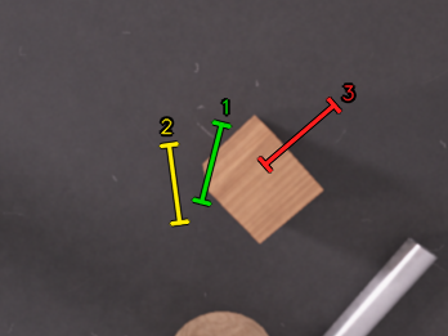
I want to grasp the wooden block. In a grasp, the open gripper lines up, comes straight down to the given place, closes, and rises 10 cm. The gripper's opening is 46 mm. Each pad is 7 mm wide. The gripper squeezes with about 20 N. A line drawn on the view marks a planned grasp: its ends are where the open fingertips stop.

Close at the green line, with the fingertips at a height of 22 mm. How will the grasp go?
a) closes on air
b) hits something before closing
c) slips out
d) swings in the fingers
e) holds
c
